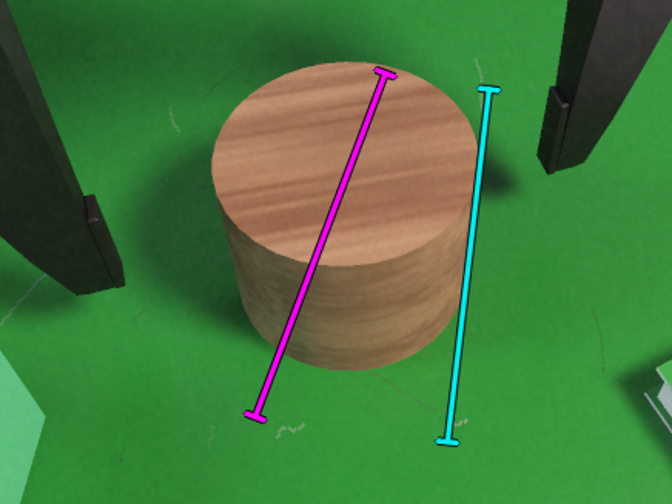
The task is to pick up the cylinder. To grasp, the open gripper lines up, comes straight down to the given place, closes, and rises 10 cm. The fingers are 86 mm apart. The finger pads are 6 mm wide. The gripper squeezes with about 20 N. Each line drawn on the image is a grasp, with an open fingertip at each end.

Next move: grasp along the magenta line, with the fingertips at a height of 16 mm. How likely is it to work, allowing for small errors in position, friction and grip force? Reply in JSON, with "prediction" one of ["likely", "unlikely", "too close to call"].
{"prediction": "likely"}
